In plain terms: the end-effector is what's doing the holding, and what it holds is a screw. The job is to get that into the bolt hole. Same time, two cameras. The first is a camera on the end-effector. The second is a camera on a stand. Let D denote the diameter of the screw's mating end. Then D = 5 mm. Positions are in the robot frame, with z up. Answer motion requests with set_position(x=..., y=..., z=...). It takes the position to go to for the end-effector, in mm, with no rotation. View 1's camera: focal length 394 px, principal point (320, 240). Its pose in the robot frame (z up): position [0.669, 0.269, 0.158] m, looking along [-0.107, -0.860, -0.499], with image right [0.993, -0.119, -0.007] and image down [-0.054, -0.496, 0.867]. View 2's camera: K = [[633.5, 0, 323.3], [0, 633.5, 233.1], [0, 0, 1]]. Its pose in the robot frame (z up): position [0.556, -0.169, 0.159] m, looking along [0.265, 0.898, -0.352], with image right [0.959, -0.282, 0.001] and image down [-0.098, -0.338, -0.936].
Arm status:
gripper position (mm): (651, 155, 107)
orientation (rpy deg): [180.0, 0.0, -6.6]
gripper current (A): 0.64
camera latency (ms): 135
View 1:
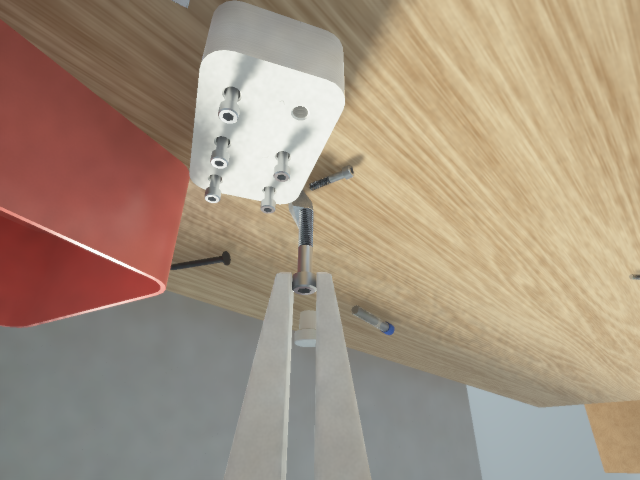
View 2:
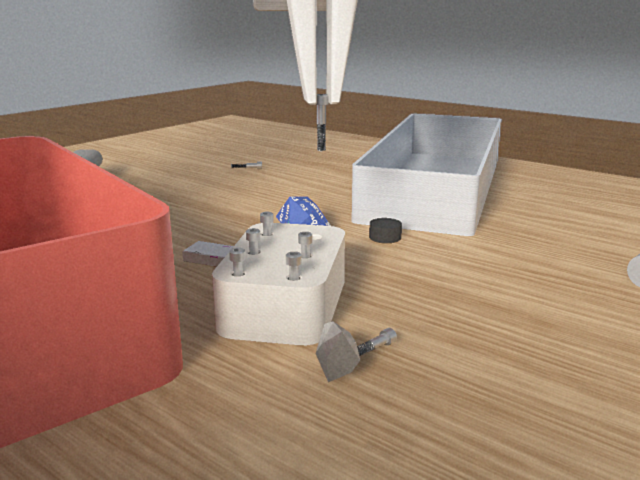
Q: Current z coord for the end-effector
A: 107
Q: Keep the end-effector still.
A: set_position(x=651, y=155, z=107)
